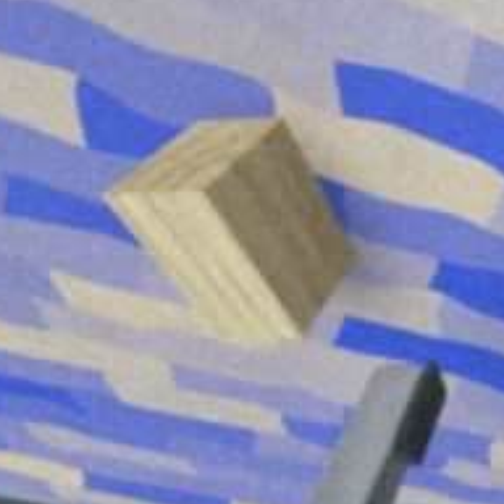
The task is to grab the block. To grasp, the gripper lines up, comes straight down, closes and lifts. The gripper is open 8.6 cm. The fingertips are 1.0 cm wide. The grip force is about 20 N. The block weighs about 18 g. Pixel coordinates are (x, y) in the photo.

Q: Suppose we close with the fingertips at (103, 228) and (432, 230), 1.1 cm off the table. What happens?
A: It's held firmly, and lifts cleanly.
